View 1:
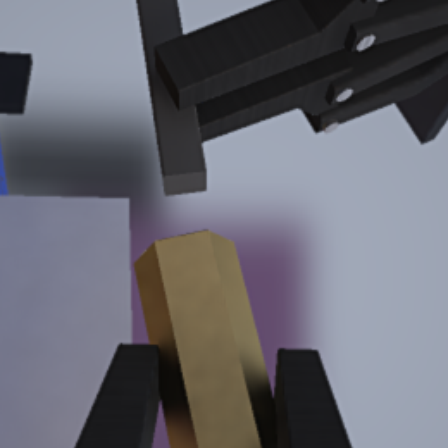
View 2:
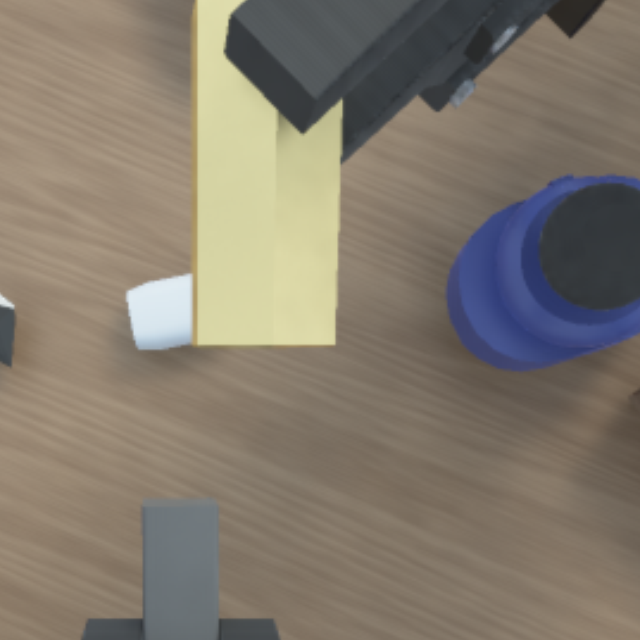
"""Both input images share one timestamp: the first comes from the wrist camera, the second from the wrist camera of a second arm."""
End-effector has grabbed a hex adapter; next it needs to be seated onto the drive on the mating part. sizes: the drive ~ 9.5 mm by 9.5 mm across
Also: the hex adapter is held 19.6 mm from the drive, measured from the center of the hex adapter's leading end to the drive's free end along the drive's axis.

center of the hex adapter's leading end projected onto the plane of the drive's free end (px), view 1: [170, 161]

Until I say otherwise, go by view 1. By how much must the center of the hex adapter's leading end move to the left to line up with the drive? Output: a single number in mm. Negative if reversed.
-2.5

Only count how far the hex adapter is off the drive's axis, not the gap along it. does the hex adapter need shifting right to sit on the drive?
yes
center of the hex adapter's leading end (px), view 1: [183, 251]
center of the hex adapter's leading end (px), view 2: [260, 347]
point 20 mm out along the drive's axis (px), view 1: [198, 269]

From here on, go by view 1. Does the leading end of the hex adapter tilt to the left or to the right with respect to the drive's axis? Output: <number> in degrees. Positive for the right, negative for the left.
-4

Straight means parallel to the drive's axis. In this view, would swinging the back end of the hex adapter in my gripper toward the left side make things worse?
No

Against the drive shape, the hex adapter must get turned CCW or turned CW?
CW

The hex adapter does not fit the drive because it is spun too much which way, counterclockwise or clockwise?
counterclockwise

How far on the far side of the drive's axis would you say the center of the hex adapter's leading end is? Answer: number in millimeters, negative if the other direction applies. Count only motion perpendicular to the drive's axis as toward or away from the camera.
-10.8
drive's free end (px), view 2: [179, 501]
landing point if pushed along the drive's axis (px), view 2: [259, 498]
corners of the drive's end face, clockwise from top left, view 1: [162, 176], [207, 171], [206, 191], [164, 196]
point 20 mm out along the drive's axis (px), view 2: [178, 343]
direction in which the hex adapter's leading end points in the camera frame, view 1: [-0.23, -0.92, 0.31]
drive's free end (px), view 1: [185, 184]
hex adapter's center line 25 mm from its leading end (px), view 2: [263, 141]
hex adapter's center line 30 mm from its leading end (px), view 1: [218, 404]
